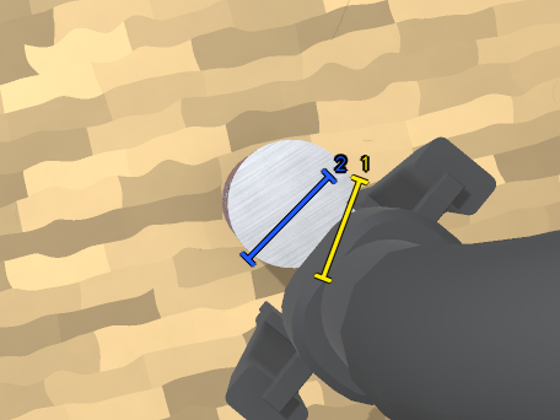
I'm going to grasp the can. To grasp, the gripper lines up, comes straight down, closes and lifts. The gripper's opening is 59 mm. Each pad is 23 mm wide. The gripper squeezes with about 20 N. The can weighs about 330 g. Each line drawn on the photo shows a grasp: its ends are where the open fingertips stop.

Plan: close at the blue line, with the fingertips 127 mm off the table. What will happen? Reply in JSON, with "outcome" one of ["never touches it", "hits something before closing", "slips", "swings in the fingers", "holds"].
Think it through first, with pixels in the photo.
Open fingertips: [247, 259] and [329, 176]
Way in: clear.
Between the pads: nothing. They close 5 mm short of it.
Answer: {"outcome": "never touches it"}
